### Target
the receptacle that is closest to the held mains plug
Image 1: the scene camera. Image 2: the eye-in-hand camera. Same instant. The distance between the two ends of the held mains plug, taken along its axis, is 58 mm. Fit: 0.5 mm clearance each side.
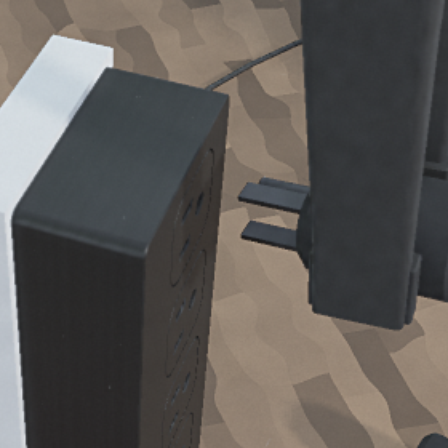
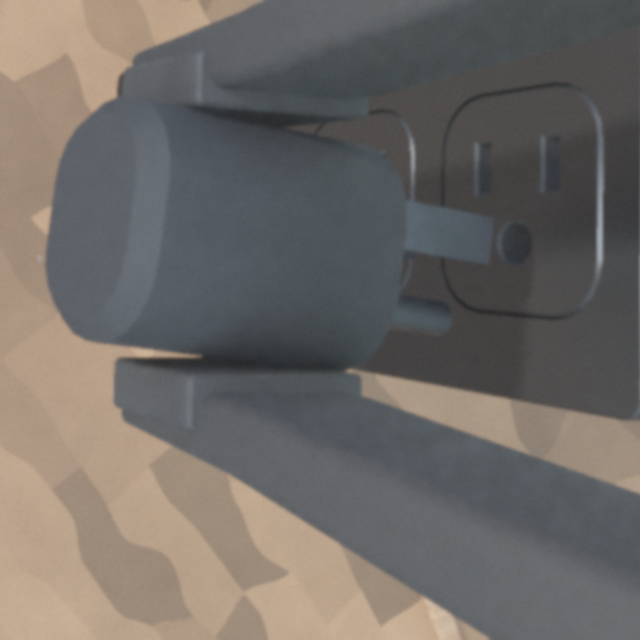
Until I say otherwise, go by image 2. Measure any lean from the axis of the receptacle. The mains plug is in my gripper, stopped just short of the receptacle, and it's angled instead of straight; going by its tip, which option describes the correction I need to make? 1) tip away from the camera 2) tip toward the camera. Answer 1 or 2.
2
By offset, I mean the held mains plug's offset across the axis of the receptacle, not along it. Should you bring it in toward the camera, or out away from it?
Out away from it
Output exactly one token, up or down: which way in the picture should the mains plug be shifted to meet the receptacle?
up
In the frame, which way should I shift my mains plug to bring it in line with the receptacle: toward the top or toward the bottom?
top
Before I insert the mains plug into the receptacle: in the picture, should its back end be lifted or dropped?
Dropped
